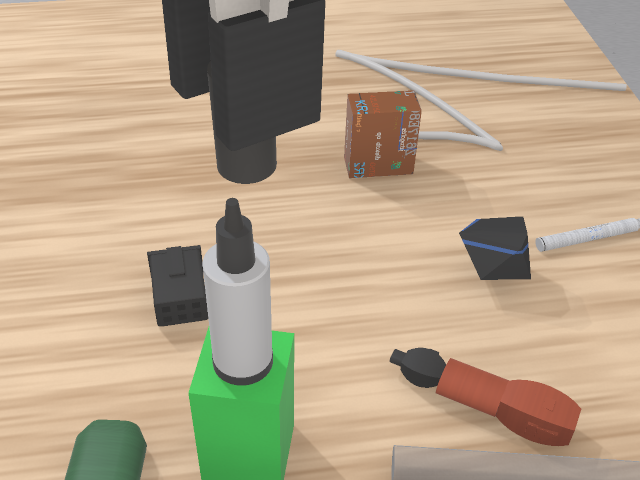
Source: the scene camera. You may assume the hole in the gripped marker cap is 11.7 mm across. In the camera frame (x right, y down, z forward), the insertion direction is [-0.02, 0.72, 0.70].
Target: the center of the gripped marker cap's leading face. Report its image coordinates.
[246, 165]
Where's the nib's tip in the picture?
[232, 201]
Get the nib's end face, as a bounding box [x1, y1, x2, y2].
[225, 197, 238, 205]
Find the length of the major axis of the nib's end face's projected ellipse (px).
12 px
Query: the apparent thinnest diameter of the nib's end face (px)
8 px
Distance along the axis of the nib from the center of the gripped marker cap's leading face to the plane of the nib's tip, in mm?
10 mm
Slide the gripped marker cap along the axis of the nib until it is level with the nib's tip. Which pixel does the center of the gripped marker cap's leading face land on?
[248, 196]
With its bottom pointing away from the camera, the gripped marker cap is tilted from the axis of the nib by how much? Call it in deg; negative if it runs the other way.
0
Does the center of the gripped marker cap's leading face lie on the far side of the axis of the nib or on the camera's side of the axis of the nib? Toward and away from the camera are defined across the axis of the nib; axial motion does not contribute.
Far side
